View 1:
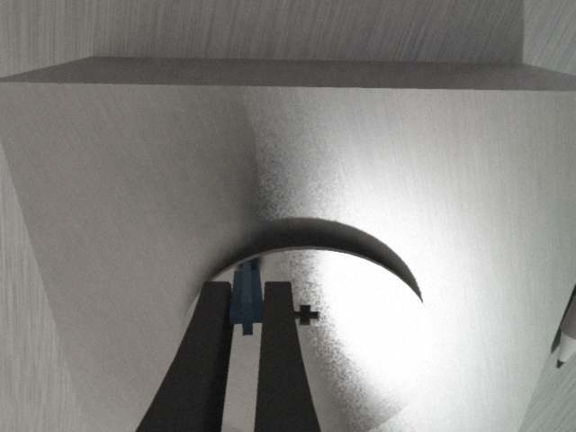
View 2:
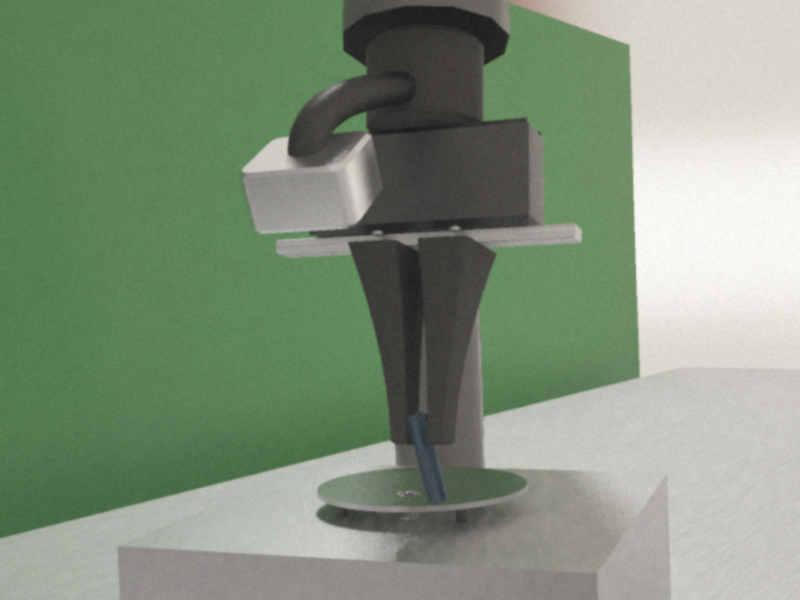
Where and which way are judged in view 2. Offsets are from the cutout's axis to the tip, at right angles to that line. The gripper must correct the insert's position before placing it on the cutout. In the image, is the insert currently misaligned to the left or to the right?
To the right
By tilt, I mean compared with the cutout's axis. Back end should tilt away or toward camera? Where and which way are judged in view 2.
away
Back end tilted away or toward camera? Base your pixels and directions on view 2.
toward
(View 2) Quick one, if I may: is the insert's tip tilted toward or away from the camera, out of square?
Away
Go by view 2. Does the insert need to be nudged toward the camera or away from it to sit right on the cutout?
Away from it
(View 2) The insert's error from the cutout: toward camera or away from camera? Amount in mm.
Toward camera, 24.4 mm.
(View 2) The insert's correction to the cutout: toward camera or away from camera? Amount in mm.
Away from camera, 24.4 mm.
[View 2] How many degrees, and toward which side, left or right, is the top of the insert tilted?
12 degrees, left
